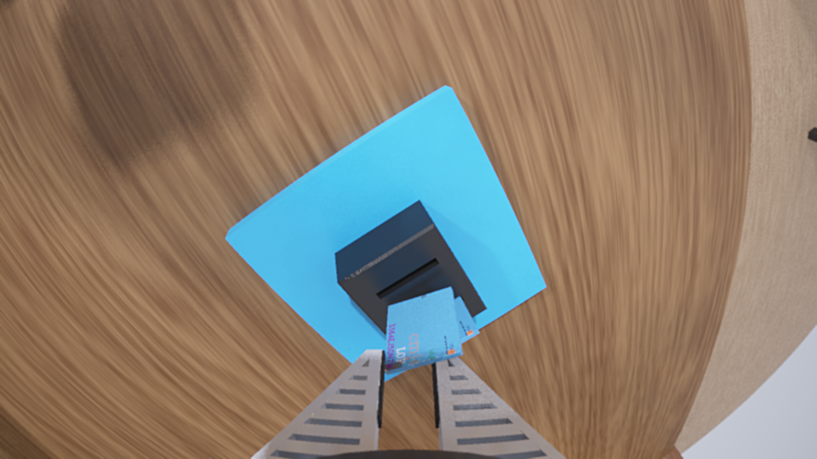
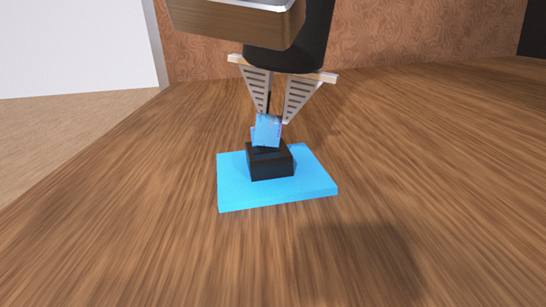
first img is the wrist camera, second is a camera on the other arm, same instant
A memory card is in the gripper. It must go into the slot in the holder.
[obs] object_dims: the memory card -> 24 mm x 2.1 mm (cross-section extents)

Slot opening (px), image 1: [407, 278]
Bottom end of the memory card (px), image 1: [420, 298]
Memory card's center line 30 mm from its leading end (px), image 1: [422, 359]
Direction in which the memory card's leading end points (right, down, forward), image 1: [0.00, -0.46, 0.89]
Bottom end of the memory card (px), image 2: [266, 145]
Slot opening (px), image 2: [267, 152]
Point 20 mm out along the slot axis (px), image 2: [265, 132]
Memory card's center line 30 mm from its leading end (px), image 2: [269, 116]
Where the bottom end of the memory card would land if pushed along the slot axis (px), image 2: [266, 149]
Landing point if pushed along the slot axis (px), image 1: [417, 292]
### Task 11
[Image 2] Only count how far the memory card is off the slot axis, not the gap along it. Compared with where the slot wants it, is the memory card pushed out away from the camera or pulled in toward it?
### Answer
Pushed out
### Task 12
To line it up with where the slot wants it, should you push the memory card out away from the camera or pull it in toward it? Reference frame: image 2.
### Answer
Pull in
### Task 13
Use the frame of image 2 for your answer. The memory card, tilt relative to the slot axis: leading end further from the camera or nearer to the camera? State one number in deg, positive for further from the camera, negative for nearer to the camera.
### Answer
5
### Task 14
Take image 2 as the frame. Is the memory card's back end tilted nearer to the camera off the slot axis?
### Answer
Yes
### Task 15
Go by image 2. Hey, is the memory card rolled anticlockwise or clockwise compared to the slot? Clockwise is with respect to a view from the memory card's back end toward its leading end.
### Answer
Clockwise
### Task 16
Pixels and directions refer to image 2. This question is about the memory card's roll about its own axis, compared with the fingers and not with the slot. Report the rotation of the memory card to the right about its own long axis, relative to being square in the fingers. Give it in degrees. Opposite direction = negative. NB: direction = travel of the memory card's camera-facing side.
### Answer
21
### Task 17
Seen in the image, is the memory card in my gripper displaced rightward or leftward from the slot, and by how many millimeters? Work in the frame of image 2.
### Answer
Leftward, 0.9 mm
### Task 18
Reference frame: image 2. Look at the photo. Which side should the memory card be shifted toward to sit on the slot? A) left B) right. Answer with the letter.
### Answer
B
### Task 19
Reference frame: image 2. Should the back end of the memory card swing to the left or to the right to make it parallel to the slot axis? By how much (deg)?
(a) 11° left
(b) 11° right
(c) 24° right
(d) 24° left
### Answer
a
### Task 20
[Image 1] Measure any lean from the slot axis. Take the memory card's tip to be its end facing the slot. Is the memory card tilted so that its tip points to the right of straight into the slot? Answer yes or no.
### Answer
yes
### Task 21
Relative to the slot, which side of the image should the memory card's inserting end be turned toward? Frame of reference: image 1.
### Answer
Left
